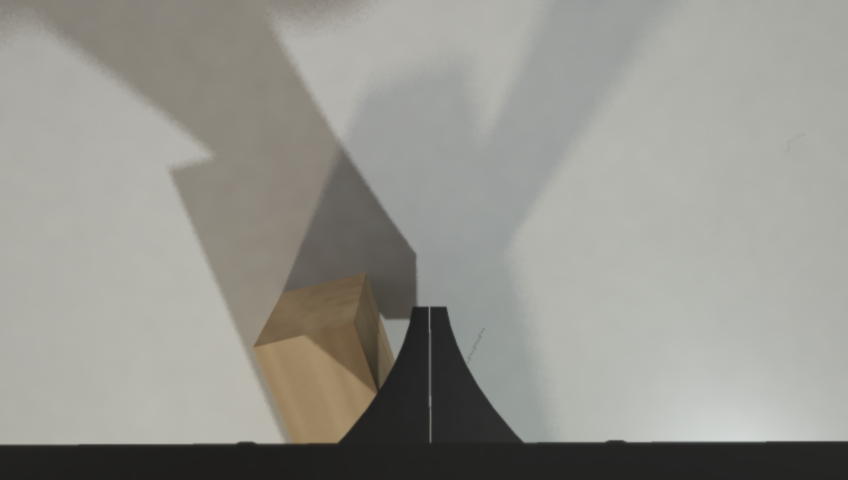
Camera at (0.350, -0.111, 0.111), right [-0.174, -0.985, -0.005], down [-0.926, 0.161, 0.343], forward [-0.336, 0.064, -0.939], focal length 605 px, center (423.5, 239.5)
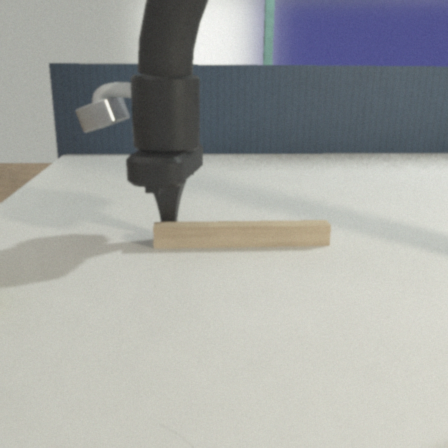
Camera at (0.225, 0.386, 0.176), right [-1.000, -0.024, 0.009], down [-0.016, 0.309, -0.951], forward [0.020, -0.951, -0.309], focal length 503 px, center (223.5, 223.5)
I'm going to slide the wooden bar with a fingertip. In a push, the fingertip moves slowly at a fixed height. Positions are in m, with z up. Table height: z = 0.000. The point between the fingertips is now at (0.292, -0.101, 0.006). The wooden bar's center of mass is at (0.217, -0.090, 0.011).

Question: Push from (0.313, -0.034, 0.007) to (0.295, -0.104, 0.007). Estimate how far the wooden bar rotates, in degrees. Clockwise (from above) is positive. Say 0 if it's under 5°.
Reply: 17
